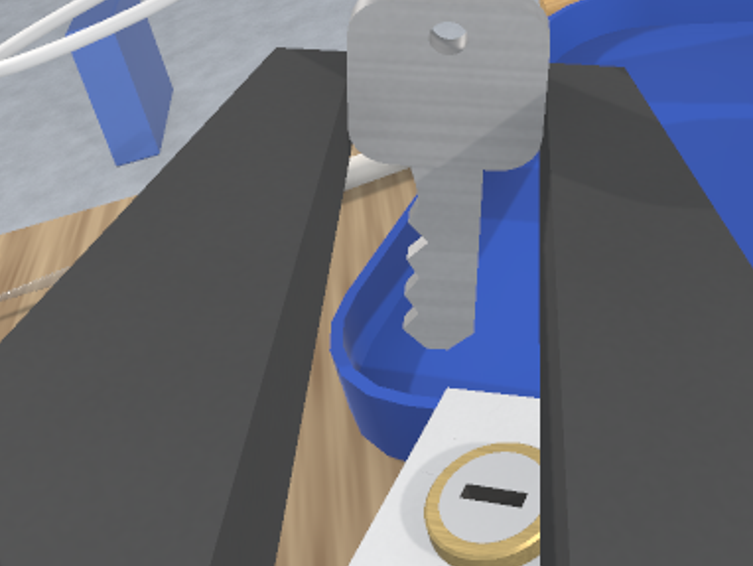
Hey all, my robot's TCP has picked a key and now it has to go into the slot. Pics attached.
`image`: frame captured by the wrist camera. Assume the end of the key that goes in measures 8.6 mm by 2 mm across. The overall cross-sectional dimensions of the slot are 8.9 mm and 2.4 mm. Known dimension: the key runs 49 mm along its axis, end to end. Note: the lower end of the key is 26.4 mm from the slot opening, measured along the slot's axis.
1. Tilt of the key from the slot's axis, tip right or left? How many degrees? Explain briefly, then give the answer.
Tip at x=437, y=342
30 mm back along its center line: x=445, y=144
If it were straight, that would be at x=372, y=128
The difference has a component of 63.8 px right
At about 9.13 px/mm, that's 63.8 / 9.13 = 7.0 mm
Its top leans asin(7.0 / 30) = 13° that way, so its tip points left
Answer: 13 degrees left

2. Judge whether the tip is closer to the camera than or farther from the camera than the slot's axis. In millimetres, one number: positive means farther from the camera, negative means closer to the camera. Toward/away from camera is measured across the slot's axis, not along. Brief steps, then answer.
Tip at x=437, y=342, slot at x=493, y=495
Gap along the axis ≈ 26.4 mm
Pushed straight in, it lands at x=487, y=506
Its miss has a component of 8.0 px closer to the camera
Scale that way ≈ 5.98 px/mm
Offset = 8.0 / 5.98 = 1.3 mm
Answer: -1.3

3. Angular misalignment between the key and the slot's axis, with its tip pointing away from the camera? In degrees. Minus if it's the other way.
12

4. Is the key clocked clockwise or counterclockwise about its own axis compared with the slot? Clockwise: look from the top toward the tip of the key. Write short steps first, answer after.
Across its tip, its midline runs from x=427, y=342 to x=448, y=343
Matched to the slot, that would run from x=427, y=339 to x=447, y=346
So it's rolled about 20° counterclockwise
Answer: Counterclockwise

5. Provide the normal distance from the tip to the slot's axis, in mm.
1.8
